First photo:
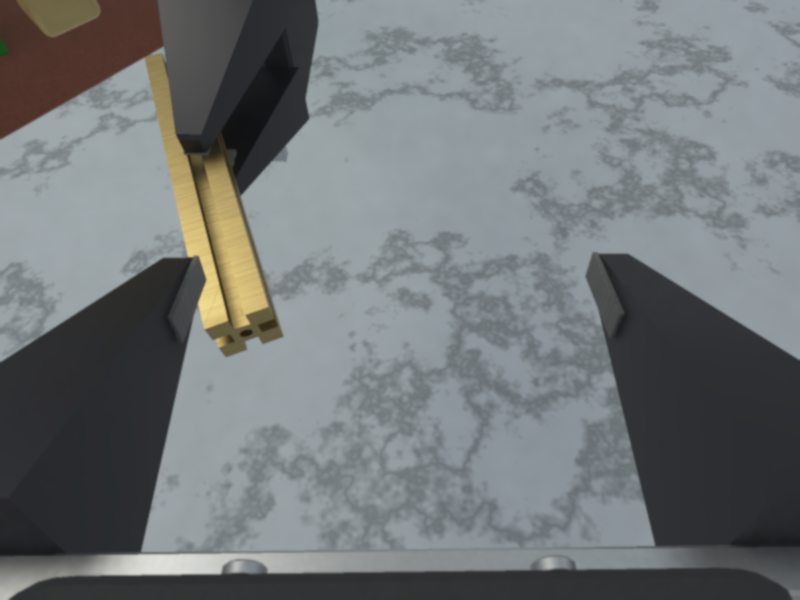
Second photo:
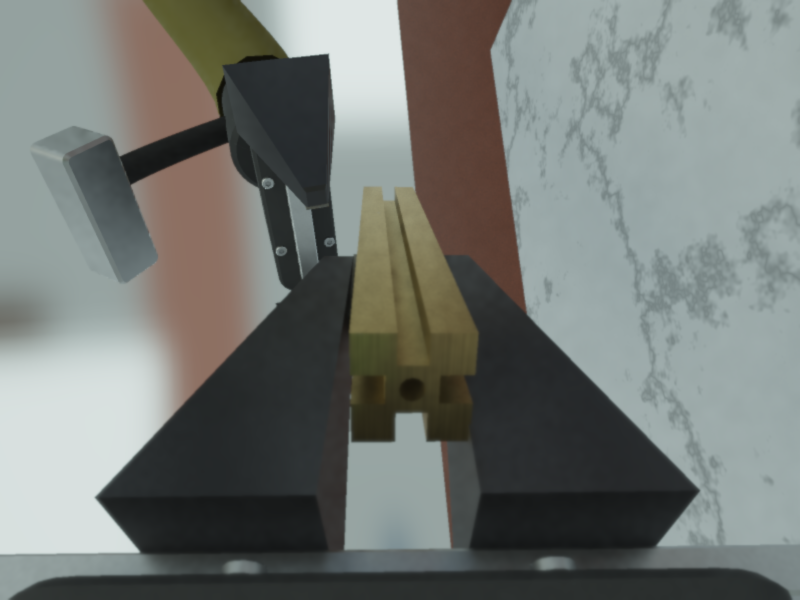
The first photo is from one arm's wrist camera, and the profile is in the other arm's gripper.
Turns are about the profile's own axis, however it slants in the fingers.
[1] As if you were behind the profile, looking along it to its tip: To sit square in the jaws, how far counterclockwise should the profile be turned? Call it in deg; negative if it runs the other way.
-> 2
